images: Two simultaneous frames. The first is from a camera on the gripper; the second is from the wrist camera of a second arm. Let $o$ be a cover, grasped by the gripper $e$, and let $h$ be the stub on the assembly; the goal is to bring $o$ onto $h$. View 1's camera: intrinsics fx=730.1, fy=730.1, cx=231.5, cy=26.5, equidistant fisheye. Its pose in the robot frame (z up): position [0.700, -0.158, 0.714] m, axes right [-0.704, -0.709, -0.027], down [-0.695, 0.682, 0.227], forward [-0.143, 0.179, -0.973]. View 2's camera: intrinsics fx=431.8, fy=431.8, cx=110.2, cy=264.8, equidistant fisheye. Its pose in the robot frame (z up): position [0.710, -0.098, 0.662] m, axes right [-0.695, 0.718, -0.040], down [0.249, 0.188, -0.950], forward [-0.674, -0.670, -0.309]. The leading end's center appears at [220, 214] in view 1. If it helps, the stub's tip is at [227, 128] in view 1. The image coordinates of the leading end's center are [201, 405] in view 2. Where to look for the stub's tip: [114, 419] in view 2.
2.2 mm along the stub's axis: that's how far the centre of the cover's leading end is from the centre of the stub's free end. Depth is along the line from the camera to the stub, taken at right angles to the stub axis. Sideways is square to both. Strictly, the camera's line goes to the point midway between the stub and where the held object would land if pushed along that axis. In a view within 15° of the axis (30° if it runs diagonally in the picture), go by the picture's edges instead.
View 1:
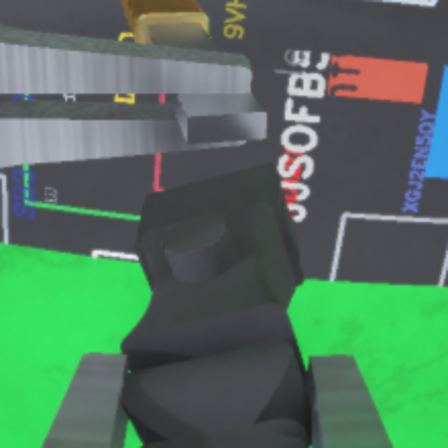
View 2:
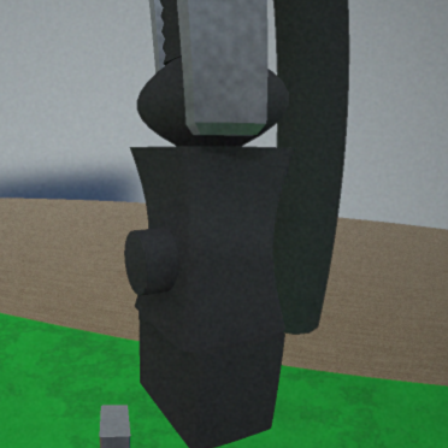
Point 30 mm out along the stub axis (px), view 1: [294, 244]
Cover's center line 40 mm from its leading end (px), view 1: [219, 423]
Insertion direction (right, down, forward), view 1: [-0.22, -0.24, 0.94]
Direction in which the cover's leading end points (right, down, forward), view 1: [-0.01, -0.23, 0.97]
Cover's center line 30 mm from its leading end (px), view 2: [208, 175]
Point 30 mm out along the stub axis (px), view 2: [110, 196]
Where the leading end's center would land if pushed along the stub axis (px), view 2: [200, 419]
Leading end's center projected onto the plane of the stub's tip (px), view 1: [217, 206]
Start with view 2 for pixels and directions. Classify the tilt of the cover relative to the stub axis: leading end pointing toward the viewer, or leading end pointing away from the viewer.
Away
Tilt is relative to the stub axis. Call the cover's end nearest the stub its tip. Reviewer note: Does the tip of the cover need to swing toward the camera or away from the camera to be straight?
The tip needs to swing 12° toward the camera.
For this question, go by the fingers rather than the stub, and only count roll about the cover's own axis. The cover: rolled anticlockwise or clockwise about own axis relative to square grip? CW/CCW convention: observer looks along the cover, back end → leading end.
Anticlockwise
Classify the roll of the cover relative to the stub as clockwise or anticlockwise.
Anticlockwise
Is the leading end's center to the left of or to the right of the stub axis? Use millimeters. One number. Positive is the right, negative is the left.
11.7
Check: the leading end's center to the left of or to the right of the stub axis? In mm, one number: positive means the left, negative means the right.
-11.7
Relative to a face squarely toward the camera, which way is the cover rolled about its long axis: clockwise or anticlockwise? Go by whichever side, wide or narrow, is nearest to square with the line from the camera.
Anticlockwise
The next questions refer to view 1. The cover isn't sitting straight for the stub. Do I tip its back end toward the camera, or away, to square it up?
Away
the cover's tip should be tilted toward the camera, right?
yes
